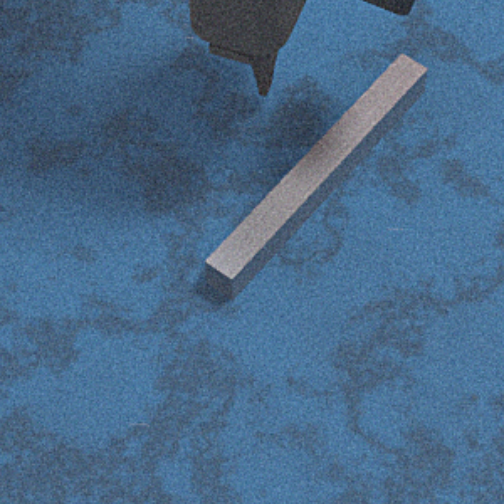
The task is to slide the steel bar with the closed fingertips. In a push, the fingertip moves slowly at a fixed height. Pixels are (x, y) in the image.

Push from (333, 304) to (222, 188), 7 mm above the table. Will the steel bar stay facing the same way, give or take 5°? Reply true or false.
false
